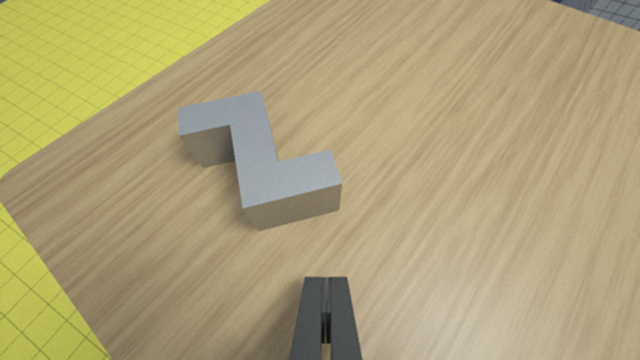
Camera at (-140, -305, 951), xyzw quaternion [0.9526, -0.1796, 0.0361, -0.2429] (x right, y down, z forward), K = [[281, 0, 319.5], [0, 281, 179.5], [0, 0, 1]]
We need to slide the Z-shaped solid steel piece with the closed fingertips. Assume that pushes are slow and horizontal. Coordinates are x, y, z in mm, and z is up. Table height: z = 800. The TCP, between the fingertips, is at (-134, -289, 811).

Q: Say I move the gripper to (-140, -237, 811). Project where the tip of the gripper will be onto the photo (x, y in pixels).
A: (280, 201)

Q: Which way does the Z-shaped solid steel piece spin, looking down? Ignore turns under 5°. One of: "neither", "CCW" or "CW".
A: neither

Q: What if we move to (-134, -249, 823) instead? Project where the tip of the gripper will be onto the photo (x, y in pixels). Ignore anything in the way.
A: (295, 207)

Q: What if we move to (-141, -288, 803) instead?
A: (311, 295)

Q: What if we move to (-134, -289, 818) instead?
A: (326, 289)
